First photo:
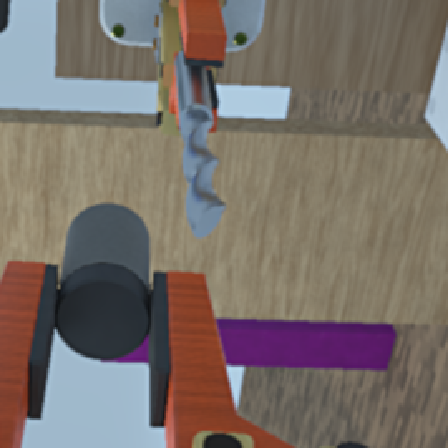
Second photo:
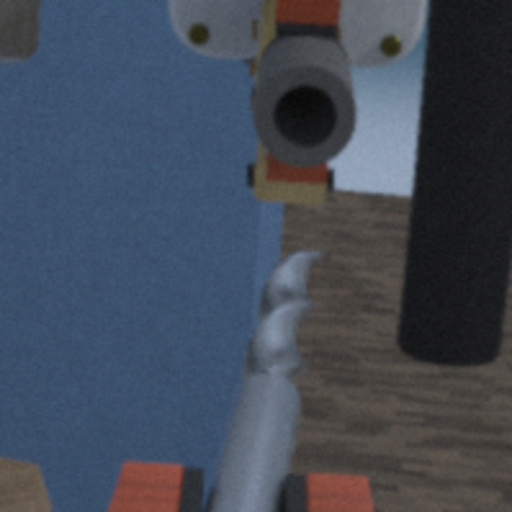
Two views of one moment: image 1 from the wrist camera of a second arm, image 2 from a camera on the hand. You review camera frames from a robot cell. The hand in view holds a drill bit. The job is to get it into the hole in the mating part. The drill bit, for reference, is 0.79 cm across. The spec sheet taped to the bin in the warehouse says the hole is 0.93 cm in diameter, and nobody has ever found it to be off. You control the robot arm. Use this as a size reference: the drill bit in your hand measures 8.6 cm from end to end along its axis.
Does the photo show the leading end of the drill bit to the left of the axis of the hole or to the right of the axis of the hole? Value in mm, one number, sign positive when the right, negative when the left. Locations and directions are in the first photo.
18
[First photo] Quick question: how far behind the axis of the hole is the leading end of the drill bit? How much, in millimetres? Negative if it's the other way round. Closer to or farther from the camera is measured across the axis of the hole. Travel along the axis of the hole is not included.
2
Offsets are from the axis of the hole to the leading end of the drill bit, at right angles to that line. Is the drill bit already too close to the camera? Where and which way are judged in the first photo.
No
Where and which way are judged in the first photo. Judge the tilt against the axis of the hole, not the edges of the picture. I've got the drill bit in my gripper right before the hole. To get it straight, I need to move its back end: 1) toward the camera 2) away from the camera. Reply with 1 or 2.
2
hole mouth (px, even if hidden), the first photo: (108, 241)
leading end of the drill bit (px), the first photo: (208, 222)
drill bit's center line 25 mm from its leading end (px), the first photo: (201, 163)
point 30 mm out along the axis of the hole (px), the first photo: (112, 176)
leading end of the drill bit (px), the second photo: (297, 264)
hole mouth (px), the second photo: (305, 117)
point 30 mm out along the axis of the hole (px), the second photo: (306, 178)
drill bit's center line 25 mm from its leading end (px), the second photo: (283, 329)
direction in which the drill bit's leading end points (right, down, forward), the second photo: [0.10, -0.44, 0.89]
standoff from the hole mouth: 11 mm
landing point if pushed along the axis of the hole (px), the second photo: (296, 239)
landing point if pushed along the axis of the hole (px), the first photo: (211, 248)
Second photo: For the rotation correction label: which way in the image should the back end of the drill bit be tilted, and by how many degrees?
Right, 4°
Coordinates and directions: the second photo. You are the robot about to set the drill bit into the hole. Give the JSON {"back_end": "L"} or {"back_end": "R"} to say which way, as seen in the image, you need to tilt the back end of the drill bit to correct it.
{"back_end": "R"}
